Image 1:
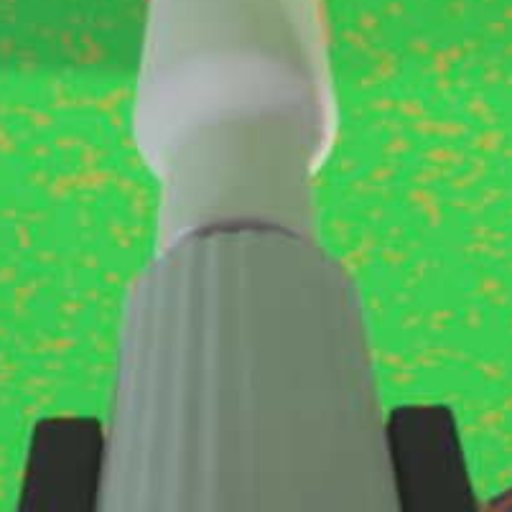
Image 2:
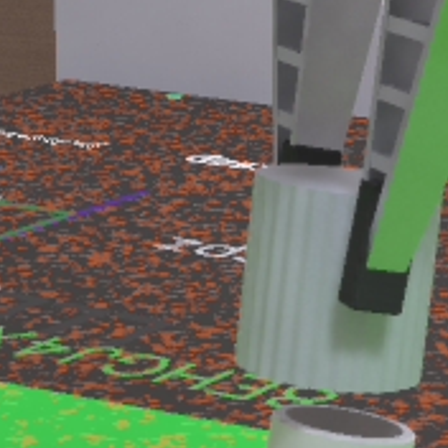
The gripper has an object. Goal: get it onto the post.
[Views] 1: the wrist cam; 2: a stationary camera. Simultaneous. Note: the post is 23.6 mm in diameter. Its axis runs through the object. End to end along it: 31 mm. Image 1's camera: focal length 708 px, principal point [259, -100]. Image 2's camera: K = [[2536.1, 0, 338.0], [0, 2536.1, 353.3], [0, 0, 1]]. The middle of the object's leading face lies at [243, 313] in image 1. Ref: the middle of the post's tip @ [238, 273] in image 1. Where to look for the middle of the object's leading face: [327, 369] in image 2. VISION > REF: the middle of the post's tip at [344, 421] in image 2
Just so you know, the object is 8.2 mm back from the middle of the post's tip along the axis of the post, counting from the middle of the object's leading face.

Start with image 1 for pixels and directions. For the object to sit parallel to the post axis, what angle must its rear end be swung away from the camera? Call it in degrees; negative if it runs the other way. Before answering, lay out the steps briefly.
If it were straight, the object would be seen about 59° from end-on
It's seen about 56° from end-on
Its rear end leans 59 - 56 = 3° closer to the camera, so its leading end points farther from the camera
=> 3
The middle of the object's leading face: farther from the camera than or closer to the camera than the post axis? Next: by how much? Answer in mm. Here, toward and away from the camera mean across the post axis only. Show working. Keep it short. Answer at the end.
Image 1: leading end at [243, 313], post at [238, 273]
Image 2: leading end at [327, 369], post at [344, 421]
Let g be the gap along the axis, d the offset away from image 1's camera, and s the offset to the right in image 1
s ≈ 0.4 mm
In image 1 it looks 4.5 mm out along the axis: 0.83 g + 0.55 d = 4.5
In image 2 it looks -4.1 mm across the axis (right is positive): 0.91 d - 0.41 s = -4.1
Solving: g = 8.3 mm, d = -4.3 mm
=> closer, 4.3 mm
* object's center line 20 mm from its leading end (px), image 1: [247, 502]
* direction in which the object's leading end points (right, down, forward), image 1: [-0.04, -0.43, 0.90]
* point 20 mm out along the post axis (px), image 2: [365, 301]
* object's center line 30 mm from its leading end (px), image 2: [348, 185]
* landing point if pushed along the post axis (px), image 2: [318, 419]
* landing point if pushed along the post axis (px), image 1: [241, 253]
